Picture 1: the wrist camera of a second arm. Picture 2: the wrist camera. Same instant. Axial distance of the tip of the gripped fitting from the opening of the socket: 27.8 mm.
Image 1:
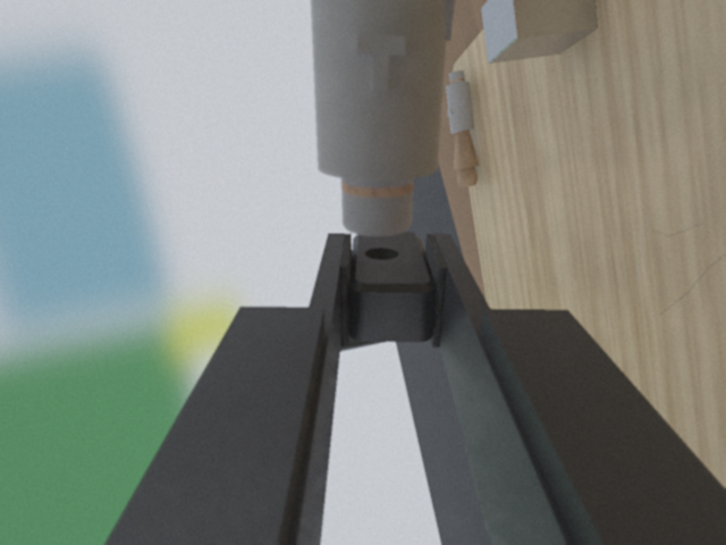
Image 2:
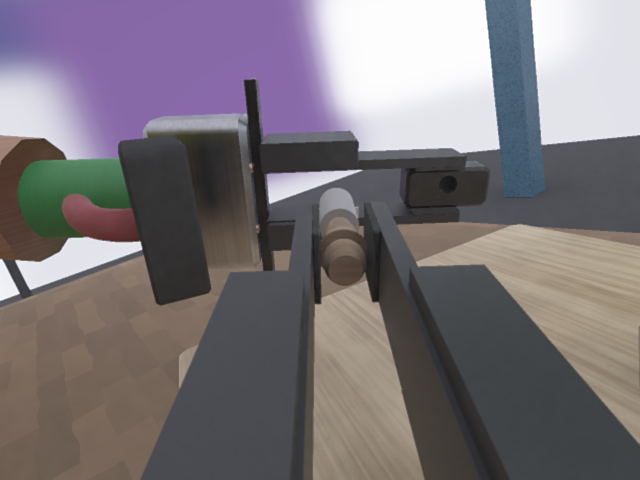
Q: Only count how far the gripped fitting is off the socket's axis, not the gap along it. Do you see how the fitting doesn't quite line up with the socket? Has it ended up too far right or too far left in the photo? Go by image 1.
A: It's ended up too far left.
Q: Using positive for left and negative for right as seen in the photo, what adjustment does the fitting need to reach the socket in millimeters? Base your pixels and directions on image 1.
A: -1.1 mm
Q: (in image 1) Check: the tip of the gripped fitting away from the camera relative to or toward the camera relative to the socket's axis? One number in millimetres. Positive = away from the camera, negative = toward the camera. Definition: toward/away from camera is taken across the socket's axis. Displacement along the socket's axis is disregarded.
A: -63.5
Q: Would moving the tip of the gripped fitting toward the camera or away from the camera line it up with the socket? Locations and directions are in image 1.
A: away
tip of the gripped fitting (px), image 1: (376, 225)
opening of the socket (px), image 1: (381, 253)
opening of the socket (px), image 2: (448, 184)
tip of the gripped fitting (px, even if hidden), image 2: (335, 199)
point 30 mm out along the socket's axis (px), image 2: (468, 201)
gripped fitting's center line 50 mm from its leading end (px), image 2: (341, 239)
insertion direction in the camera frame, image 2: [-0.02, -0.41, 0.91]
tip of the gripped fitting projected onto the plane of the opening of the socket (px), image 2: (332, 183)
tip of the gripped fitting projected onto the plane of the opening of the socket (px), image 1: (373, 389)
